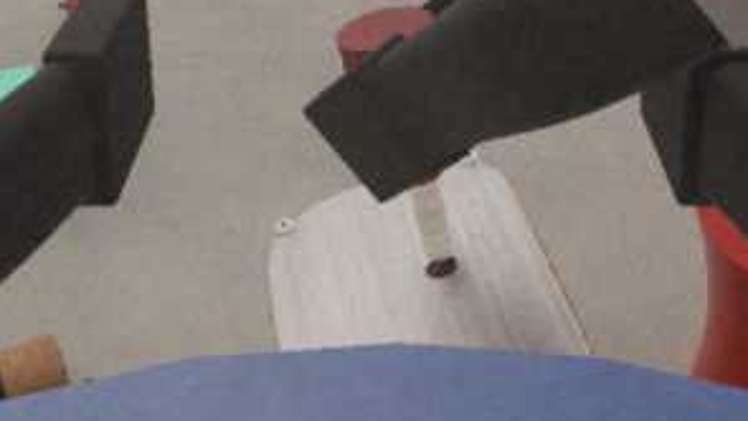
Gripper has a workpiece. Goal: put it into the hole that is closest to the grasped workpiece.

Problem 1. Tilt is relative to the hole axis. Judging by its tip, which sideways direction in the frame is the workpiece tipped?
Left
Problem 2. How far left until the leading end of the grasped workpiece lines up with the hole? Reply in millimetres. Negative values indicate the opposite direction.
0.7
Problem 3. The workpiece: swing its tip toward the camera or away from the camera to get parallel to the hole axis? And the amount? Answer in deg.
Away, 4.3°
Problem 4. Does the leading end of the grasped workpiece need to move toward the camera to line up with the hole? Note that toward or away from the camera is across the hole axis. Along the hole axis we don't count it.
Yes
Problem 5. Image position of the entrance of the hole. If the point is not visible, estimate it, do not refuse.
(441, 266)
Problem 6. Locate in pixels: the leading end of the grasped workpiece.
(439, 251)
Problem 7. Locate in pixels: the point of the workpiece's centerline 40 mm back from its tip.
(389, 51)
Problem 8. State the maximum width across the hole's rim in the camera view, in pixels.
34 px
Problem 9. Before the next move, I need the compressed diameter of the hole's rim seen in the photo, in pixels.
21 px
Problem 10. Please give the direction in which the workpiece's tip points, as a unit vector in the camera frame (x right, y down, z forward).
[0.22, 0.88, 0.42]
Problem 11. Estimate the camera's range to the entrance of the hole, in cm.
23.7 cm
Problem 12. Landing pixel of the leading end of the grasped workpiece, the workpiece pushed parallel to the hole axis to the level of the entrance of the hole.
(442, 259)
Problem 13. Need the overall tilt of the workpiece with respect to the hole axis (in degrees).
7.3°
